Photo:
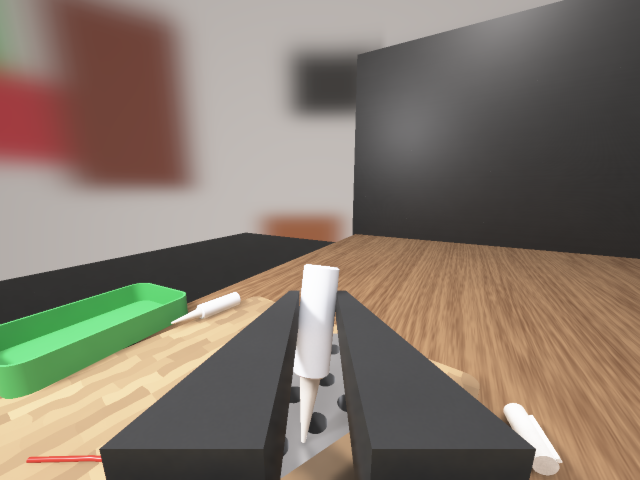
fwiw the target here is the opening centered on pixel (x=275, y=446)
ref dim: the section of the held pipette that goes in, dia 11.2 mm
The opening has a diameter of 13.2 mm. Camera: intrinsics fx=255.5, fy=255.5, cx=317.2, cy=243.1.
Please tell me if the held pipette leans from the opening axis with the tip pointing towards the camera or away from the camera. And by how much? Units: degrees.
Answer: towards, 15 deg

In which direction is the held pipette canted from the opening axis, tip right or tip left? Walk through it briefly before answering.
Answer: Tip at (303, 441)
50 mm back along its center line: (314, 338)
If it were straight, that would be at (302, 350)
The difference has a component of 14.9 px right
At about 2.08 px/mm, that's 14.9 / 2.08 = 7.2 mm
Its rear end leans asin(7.2 / 50) = 8° that way, so its tip points left
Final answer: left

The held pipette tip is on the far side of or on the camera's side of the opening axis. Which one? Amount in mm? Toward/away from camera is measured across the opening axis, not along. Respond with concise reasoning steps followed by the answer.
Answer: Tip at (303, 441), opening at (275, 446)
Gap along the axis ≈ 0.7 mm
Pushed straight in, it lands at (303, 442)
Its miss has a component of 0.4 px away from the camera
Scale that way ≈ 1.97 px/mm
Offset = 0.4 / 1.97 = 0.2 mm
Final answer: far side, 0.2 mm

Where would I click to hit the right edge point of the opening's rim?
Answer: (289, 444)

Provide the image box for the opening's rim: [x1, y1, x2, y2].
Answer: [261, 433, 289, 460]

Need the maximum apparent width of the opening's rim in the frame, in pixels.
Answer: 29 px

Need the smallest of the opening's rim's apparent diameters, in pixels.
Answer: 25 px

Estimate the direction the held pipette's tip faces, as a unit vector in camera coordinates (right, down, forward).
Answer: [-0.11, 0.99, -0.07]

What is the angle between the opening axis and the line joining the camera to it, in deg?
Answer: 40 deg

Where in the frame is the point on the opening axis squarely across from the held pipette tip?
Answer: (275, 445)
